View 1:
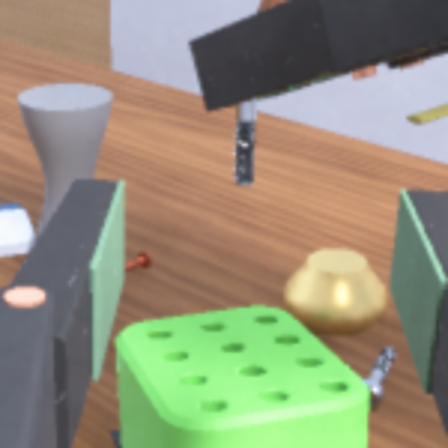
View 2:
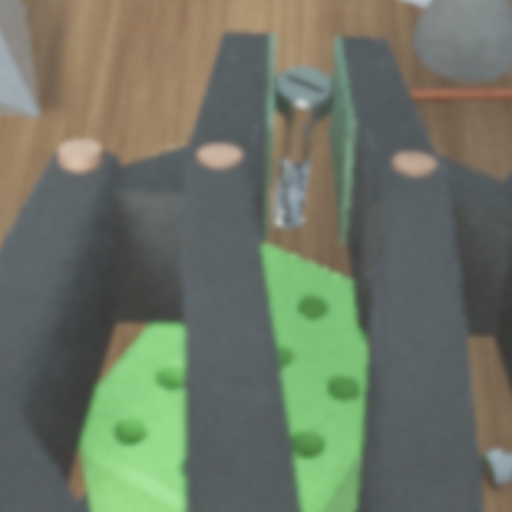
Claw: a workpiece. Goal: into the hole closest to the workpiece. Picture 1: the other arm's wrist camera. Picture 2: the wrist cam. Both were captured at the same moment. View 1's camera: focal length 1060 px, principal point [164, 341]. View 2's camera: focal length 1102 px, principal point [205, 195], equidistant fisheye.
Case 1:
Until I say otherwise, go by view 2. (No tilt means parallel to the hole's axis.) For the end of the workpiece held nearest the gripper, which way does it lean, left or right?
right

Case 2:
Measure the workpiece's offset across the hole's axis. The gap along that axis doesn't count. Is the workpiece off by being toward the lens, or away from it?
Toward the lens, 4.6 mm.

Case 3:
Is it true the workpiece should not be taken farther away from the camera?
No

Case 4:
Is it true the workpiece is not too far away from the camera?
Yes
